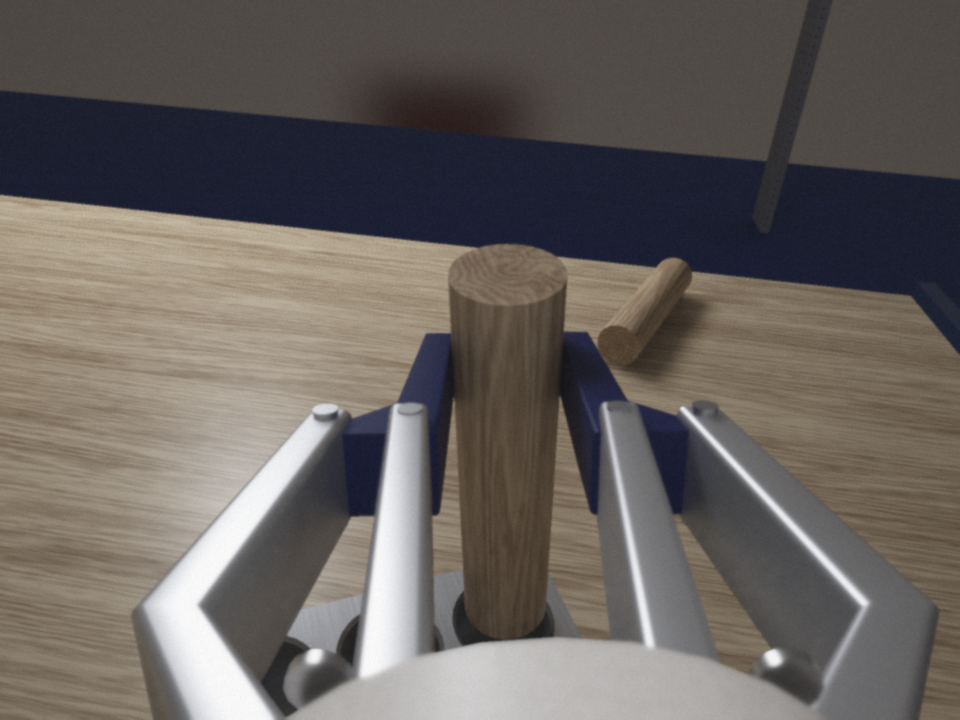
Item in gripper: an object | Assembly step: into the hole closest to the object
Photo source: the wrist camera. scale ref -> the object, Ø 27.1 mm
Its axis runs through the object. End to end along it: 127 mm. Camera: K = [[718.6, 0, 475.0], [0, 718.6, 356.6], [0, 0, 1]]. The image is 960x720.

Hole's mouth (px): (503, 619)
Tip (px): (505, 602)
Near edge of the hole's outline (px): (495, 663)
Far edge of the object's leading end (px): (511, 568)
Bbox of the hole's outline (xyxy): [456, 579, 550, 664]
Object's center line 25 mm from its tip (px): (505, 554)
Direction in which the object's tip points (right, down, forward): [0.02, 0.80, 0.60]
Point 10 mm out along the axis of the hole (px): (507, 602)
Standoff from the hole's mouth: 3.5 mm
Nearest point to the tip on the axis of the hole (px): (504, 613)
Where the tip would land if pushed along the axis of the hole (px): (504, 608)
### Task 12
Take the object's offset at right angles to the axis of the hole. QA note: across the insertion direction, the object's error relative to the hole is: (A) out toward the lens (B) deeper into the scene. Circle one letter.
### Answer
B
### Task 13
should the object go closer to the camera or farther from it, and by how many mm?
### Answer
closer to the camera, 4.3 mm
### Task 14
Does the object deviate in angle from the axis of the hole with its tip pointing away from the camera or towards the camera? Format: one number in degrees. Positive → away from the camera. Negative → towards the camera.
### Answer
2
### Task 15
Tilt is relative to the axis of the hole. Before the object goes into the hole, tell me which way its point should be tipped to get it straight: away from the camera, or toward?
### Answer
Toward
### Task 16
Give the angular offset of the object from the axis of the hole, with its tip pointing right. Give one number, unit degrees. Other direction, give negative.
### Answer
6
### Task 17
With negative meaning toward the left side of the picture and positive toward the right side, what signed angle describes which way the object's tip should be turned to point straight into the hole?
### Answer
-6°
